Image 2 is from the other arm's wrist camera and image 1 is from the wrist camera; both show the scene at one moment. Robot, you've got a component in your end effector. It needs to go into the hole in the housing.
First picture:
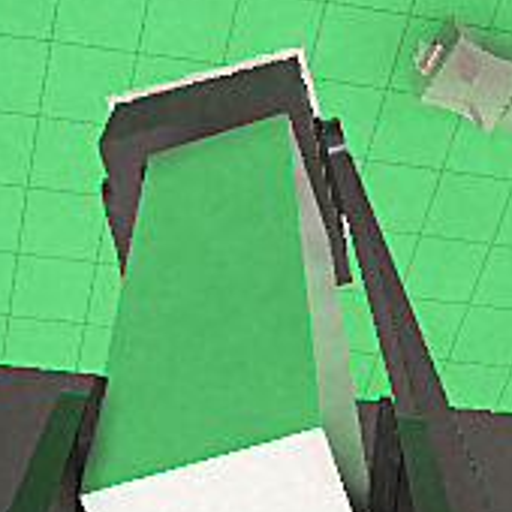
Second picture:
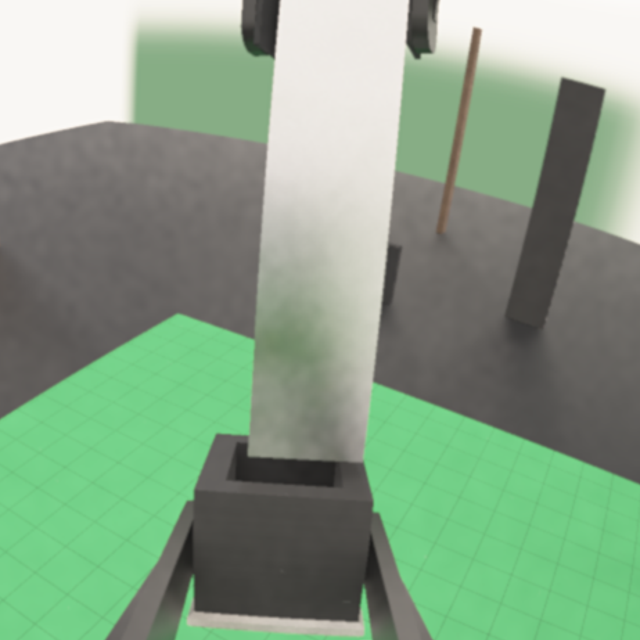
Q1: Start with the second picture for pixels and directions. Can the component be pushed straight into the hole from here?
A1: Not yet. Twist the component 3° clockwise, as seen from its tail end. Shift the component 4.0 mm left and 4.1 mm to the near side. Then slide it straight in.
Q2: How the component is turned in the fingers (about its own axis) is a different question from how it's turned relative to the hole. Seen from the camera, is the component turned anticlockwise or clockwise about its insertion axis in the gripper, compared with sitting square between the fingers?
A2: Anticlockwise
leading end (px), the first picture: (240, 199)
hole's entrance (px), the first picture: (226, 214)
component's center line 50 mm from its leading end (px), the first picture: (239, 300)
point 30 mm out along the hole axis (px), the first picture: (221, 266)
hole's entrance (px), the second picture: (285, 463)
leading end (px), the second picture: (303, 438)
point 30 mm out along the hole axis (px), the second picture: (293, 348)
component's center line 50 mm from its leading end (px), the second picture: (319, 244)
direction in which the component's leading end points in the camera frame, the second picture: [-0.08, 0.94, 0.34]
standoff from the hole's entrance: 5.6 mm
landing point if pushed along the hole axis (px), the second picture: (301, 458)
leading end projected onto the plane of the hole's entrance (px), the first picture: (240, 190)
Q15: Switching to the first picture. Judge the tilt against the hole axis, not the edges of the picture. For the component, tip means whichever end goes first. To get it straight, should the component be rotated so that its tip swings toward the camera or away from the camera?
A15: Away from the camera
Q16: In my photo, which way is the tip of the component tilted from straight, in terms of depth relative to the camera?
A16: Toward the camera
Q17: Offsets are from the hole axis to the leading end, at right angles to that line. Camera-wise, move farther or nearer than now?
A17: Farther
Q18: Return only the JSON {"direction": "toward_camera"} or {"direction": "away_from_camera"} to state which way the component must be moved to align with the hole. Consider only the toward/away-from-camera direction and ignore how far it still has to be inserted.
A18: {"direction": "away_from_camera"}
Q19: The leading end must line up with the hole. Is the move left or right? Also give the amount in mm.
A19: left, 2.5 mm
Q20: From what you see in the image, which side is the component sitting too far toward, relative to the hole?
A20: The right
